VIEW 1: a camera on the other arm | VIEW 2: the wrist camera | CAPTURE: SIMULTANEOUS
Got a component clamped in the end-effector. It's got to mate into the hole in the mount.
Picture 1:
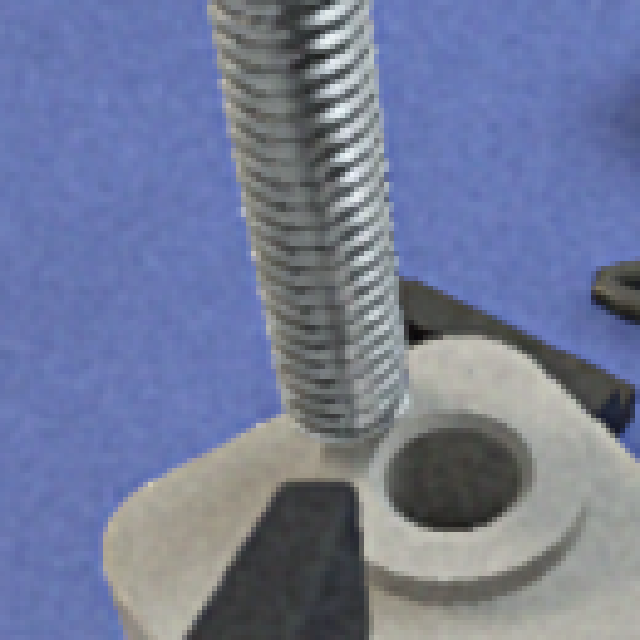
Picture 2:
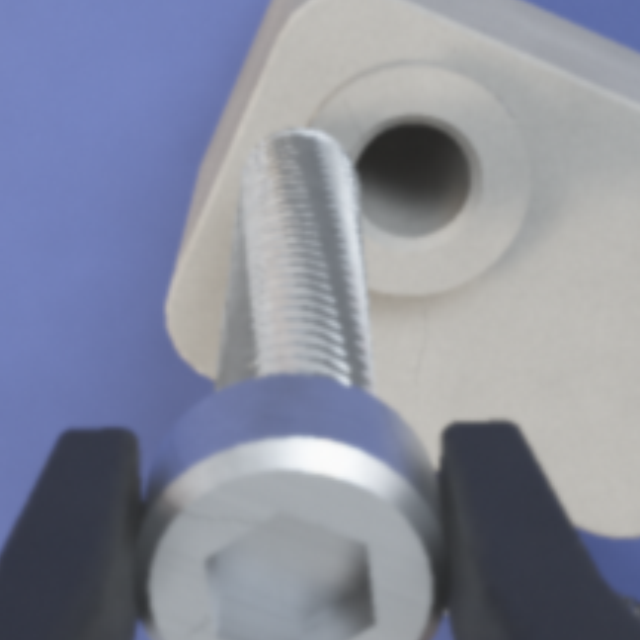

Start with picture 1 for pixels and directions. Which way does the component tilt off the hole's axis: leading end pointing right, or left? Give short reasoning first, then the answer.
Leading end at (346, 398)
50 mm back along its center line: (297, 62)
If it were straight, that would be at (310, 50)
The difference has a component of 13.9 px left
At about 10.07 px/mm, that's 13.9 / 10.07 = 1.4 mm
Its rear end leans asin(1.4 / 50) = 2° that way, so its leading end points right
Answer: right
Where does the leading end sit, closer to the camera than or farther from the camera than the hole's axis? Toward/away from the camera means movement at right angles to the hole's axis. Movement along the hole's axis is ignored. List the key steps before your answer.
Picture 1: leading end at (346, 398), hole at (452, 470)
Picture 2: leading end at (299, 182), hole at (412, 183)
Let g be the gap along the axis, d the offset away from picture 1's camera, and s the offset to the right in picture 1
s ≈ -11.7 mm
In picture 1 it looks 9.2 mm out along the axis: 0.66 g + 0.75 d + 0.03 s = 9.2
In picture 2 it looks -3.6 mm out along the axis: 0.27 g - 0.89 d - 0.37 s = -3.6
Solving: g = 3.2 mm, d = 9.9 mm
Answer: farther
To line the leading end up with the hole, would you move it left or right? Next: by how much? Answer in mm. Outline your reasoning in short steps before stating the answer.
Leading end at (346, 398), hole at (452, 470)
Gap along the axis ≈ 3.2 mm
Pushed straight in, it lands at (348, 417)
Its miss has a component of 98.8 px left
Scale that way ≈ 8.41 px/mm
Offset = 98.8 / 8.41 = 11.7 mm
Answer: right, 11.7 mm
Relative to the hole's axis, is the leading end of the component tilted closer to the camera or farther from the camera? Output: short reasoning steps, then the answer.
If it were straight, the component would be seen about 44° from end-on
It's seen about 42° from end-on
Its rear end leans 44 - 42 = 2° closer to the camera, so its leading end points farther from the camera
Answer: farther
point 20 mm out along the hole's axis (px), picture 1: (445, 348)
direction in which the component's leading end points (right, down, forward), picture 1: [-0.03, 0.66, 0.75]
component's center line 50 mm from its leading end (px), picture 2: (296, 330)
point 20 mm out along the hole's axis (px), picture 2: (421, 227)
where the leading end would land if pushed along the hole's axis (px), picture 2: (299, 176)
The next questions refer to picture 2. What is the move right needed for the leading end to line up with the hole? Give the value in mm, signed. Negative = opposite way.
15.2
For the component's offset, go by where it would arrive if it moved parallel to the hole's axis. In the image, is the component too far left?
Yes
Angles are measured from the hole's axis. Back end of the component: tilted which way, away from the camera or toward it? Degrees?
Away from the camera, 3°
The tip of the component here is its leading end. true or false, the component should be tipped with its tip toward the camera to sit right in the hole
false
